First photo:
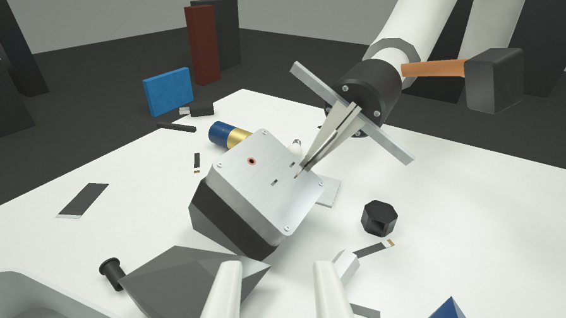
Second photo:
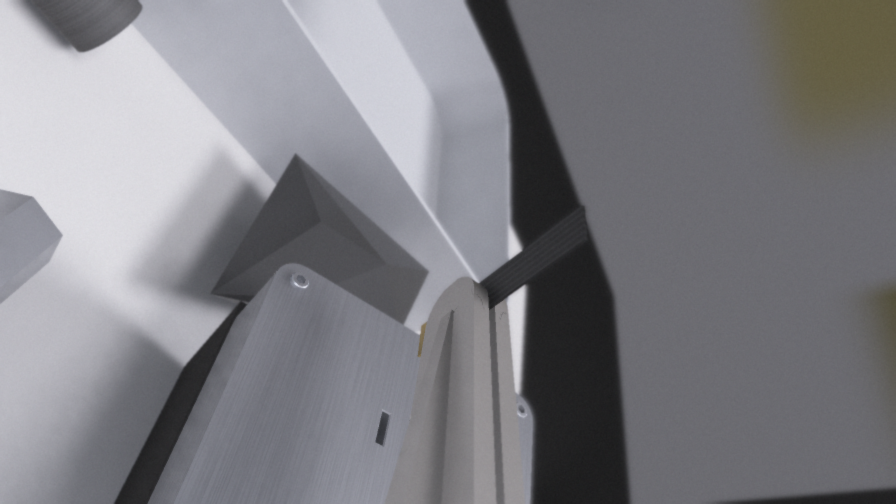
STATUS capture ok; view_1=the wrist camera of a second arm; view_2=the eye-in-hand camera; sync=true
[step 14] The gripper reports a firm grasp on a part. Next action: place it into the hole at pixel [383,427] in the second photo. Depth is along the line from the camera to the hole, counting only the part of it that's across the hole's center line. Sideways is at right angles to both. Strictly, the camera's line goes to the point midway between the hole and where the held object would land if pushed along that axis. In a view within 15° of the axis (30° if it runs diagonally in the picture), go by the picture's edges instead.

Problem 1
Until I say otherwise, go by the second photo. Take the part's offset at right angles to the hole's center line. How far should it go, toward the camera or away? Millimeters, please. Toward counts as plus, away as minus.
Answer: -1.6 mm

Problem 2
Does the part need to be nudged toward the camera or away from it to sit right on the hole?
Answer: Away from it

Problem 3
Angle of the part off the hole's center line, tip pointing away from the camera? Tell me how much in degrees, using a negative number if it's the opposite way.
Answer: 5

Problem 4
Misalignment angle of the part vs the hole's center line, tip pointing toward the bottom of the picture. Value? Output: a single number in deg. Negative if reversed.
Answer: -2

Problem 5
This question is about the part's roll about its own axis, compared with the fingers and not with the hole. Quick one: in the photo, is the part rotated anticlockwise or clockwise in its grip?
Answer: It's rotated anticlockwise in its grip.

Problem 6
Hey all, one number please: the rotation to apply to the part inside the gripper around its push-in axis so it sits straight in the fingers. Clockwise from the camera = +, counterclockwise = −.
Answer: 6°

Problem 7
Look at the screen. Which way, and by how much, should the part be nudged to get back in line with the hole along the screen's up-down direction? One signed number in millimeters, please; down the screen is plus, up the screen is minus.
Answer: +9.5 mm

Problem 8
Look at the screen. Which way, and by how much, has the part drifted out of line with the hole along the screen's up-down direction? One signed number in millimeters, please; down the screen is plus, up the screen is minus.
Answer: -9.5 mm
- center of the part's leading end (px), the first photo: (295, 175)
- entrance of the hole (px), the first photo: (274, 182)
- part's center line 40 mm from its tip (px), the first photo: (330, 140)
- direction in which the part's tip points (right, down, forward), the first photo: [-0.50, 0.59, 0.64]
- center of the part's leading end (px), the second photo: (421, 341)
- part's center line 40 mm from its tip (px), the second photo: (560, 240)
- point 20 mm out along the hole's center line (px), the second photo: (437, 389)
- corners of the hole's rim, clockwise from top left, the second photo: (383, 410), (390, 414), (383, 445), (376, 441)
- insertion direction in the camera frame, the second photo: [-0.61, 0.53, 0.59]
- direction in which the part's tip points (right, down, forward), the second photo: [-0.57, 0.48, 0.66]
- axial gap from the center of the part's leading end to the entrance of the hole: 25.6 mm
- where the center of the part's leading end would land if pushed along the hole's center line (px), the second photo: (353, 395)
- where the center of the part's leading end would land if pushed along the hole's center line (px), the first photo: (280, 192)
